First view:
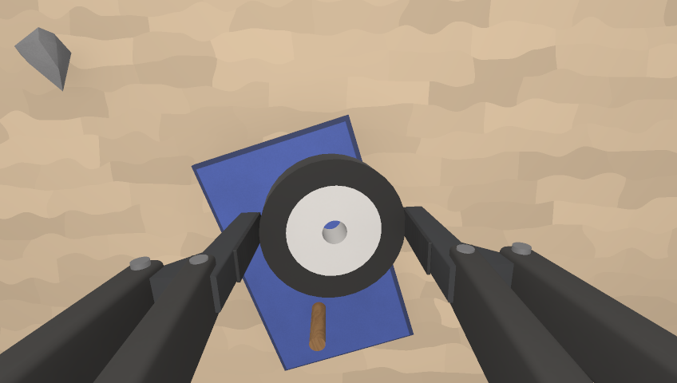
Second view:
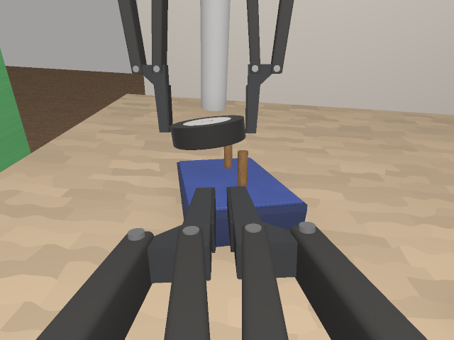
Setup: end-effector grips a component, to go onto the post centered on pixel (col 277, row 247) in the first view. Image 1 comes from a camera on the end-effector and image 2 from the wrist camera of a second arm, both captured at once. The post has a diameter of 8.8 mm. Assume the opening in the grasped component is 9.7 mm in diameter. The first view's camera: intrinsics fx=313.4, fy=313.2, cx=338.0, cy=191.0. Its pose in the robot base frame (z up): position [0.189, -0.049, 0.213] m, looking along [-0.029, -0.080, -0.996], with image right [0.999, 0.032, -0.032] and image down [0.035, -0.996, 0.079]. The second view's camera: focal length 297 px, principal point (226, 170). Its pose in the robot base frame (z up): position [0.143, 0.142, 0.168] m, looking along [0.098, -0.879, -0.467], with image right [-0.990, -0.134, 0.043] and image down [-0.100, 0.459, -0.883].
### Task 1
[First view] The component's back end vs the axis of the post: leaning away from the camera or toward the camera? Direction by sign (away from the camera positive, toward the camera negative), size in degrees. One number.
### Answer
-3
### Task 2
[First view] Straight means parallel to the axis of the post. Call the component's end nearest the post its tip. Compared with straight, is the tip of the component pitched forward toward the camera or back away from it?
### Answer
The tip is pitched back away from the camera.
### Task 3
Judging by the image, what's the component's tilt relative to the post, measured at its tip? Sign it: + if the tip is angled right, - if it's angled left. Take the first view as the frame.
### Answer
-6°
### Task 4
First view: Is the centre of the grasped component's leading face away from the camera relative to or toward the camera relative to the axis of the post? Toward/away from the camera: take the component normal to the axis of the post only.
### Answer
Toward
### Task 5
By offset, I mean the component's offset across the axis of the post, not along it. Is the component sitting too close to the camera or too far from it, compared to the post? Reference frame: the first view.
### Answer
Too close
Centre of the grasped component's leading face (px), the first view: (329, 218)
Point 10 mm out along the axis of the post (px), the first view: (274, 257)
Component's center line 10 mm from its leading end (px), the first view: (332, 226)
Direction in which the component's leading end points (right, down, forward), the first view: [-0.14, -0.25, 0.96]
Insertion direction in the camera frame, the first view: [-0.03, -0.28, 0.96]
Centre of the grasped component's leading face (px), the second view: (209, 141)
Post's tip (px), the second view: (242, 151)
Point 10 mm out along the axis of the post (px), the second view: (243, 139)
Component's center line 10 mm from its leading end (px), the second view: (208, 128)
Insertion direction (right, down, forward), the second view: [0.00, 0.96, 0.28]
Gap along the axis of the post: 1.15 cm
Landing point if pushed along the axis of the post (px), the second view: (210, 155)
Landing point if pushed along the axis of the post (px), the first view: (329, 209)
